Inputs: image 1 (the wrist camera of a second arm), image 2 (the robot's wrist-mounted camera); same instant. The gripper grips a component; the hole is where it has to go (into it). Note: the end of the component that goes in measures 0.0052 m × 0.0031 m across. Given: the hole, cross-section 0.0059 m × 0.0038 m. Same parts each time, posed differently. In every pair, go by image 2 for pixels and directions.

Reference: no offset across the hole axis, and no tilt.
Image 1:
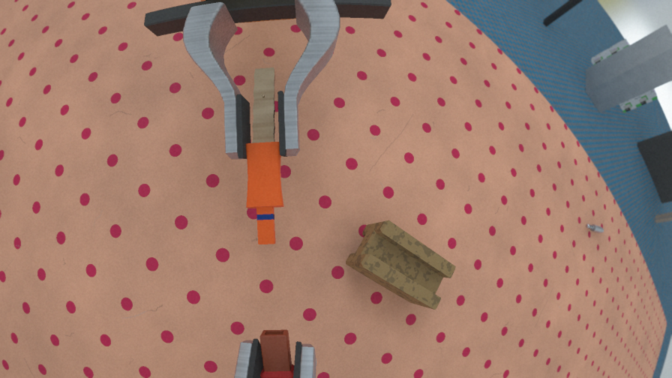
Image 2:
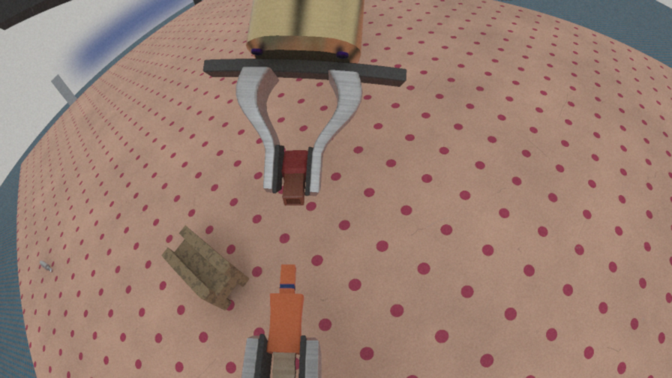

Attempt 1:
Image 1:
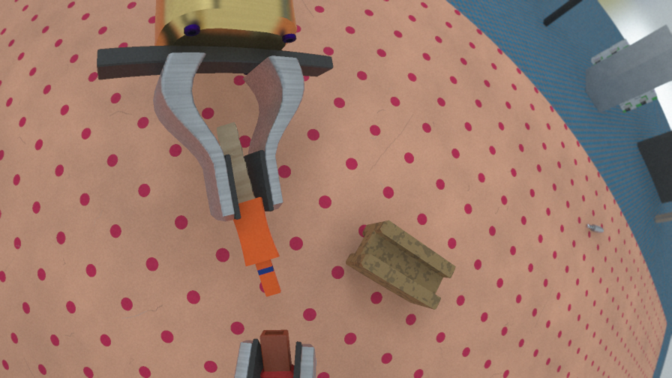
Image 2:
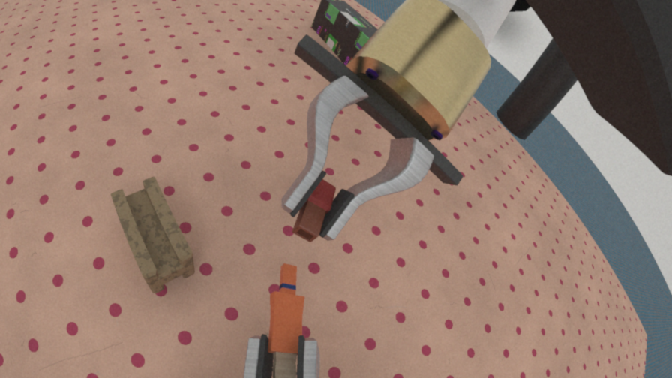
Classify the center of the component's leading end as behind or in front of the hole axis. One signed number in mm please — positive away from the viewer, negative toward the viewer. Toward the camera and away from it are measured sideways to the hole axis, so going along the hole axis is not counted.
5
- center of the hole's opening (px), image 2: (305,234)
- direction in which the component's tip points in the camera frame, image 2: [-0.02, -0.79, 0.61]

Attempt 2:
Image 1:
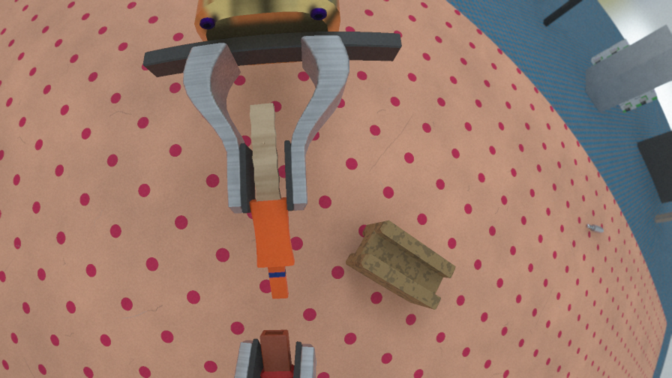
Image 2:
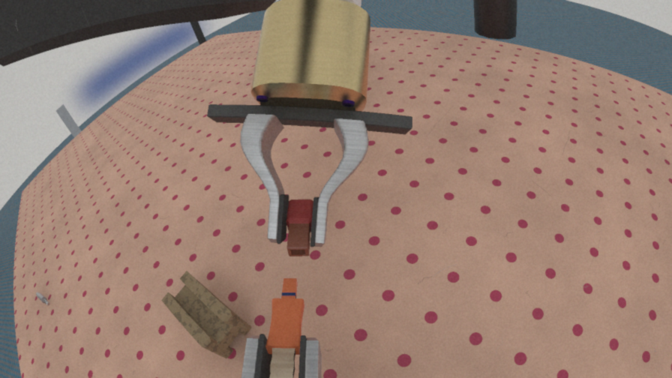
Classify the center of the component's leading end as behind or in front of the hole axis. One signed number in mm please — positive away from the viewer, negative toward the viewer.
4
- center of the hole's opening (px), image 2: (298,252)
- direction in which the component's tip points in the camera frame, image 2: [-0.04, -0.49, 0.87]

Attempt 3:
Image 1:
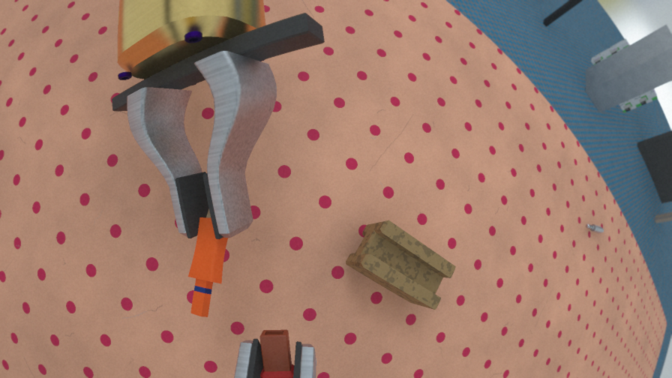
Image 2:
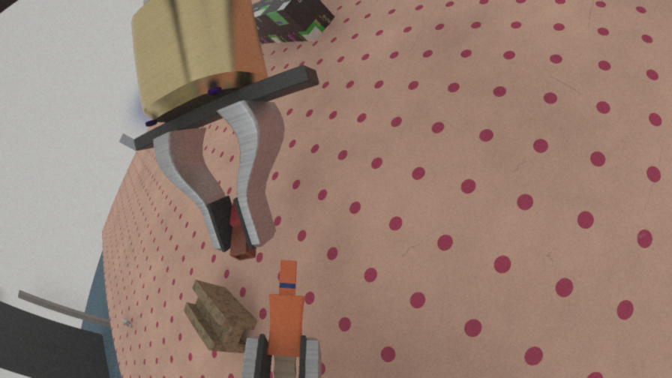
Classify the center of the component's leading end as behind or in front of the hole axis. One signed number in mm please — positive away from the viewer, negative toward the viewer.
-17
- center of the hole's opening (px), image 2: (242,256)
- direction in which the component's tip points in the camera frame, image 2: [0.03, -0.95, 0.31]
